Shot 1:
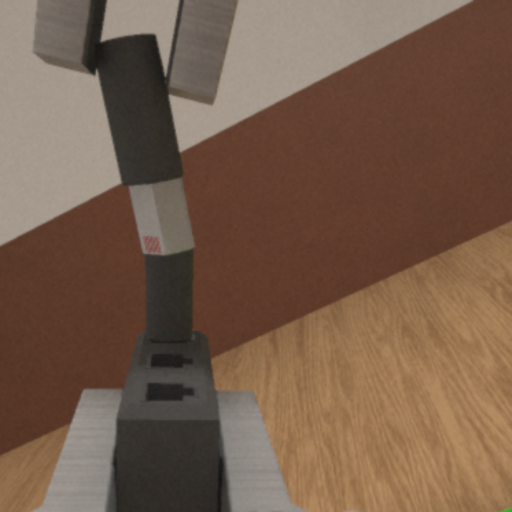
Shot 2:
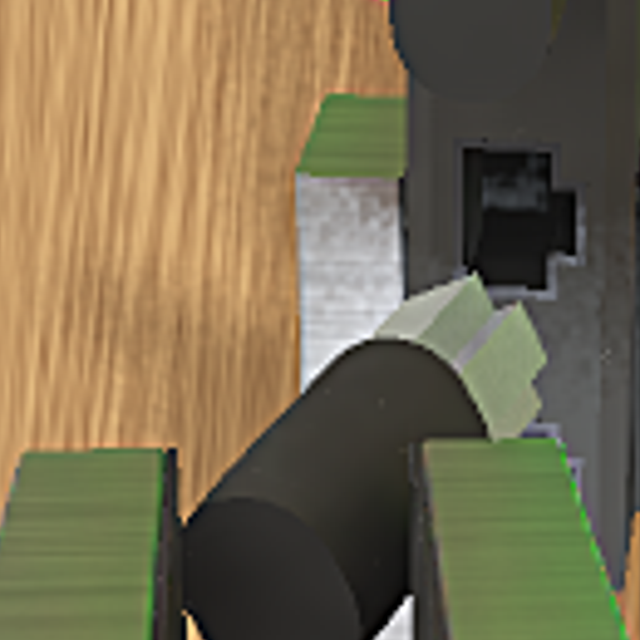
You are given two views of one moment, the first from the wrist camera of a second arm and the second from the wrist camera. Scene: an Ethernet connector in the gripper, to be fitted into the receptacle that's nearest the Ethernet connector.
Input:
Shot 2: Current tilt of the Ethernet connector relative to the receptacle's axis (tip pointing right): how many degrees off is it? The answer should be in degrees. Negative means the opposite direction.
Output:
11
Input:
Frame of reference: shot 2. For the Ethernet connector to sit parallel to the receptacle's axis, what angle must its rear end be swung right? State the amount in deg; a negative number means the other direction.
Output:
11
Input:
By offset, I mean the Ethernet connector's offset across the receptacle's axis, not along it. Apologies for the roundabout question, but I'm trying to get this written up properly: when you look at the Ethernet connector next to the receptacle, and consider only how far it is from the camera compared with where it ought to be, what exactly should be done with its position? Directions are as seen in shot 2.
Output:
Move it closer to the camera
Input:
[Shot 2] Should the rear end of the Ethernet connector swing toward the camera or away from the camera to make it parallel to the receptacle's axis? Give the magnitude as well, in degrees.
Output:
toward, 4°
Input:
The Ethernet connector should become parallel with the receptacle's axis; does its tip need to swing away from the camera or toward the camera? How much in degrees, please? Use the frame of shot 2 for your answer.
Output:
away, 4°
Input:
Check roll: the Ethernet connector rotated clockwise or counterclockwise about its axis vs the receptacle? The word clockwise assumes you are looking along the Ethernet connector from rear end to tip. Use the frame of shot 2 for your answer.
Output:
counterclockwise
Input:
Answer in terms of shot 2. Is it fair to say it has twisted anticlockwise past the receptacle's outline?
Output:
Yes
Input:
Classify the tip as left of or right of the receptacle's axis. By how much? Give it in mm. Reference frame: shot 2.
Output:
right, 0.6 mm
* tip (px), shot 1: [167, 251]
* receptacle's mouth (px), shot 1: [167, 360]
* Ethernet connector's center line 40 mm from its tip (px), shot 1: [127, 53]
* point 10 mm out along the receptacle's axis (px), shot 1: [167, 318]
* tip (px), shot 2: [474, 352]
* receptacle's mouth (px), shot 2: [507, 219]
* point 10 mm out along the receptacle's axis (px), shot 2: [494, 260]
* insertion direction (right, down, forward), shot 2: [0.03, -0.44, 0.90]
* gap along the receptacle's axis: 25.2 mm
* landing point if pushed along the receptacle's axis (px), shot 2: [507, 241]
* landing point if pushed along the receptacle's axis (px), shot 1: [167, 363]
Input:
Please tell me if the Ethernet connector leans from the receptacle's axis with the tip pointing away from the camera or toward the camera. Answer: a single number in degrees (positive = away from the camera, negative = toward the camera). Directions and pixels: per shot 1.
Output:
1
